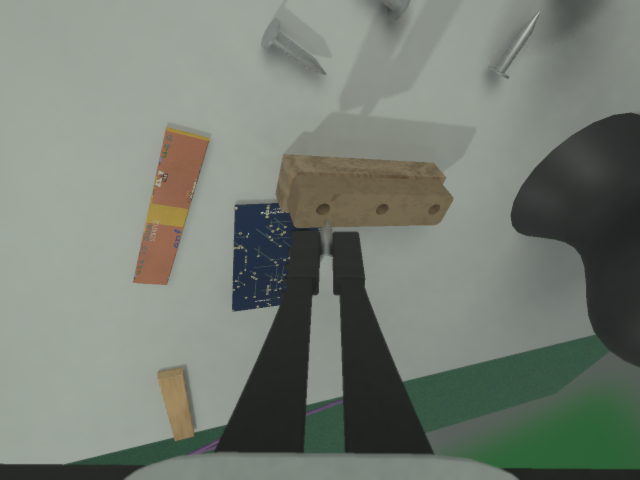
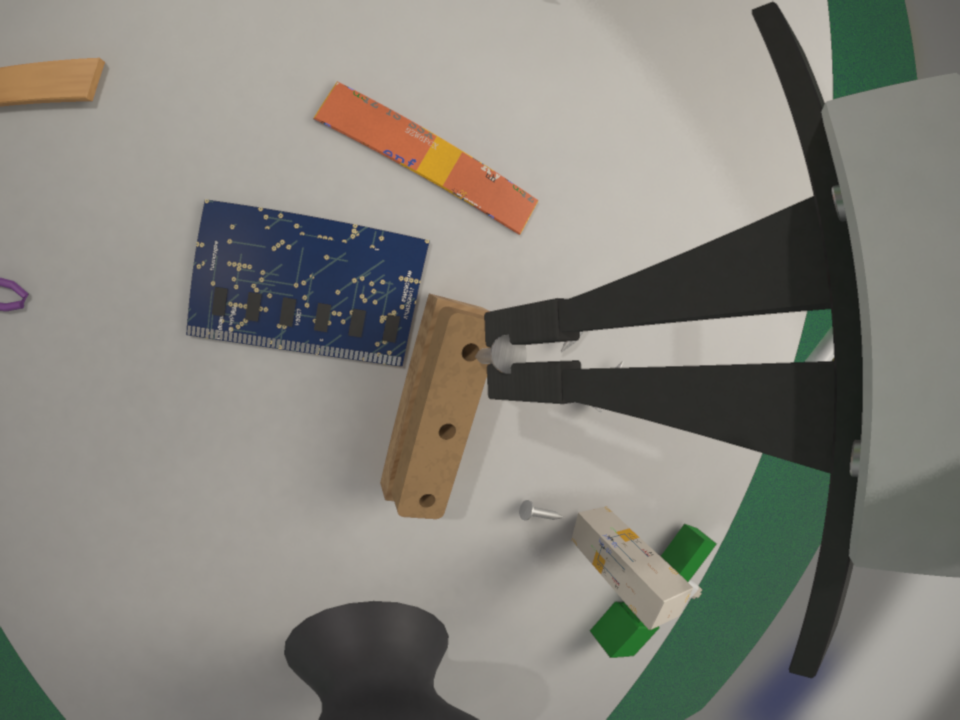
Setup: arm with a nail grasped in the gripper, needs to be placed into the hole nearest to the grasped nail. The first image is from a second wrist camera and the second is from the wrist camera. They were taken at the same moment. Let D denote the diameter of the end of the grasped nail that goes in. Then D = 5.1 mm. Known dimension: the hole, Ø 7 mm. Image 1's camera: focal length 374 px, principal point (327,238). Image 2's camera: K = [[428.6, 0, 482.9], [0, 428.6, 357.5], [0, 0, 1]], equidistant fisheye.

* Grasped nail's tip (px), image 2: (476,356)
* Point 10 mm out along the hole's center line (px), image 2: (480,360)
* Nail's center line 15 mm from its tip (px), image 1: (326,242)
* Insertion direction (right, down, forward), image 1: [-0.30, -0.69, 0.67]
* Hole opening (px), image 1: (323,209)
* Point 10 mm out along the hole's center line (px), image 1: (329,223)
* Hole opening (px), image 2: (470,352)
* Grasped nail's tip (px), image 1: (326,219)
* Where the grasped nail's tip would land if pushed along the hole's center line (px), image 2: (470,351)
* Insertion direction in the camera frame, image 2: [-0.35, -0.28, 0.90]
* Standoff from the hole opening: 6.5 mm
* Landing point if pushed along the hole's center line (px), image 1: (322,209)
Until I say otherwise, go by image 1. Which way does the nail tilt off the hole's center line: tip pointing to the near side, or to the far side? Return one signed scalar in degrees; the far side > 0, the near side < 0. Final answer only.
+6
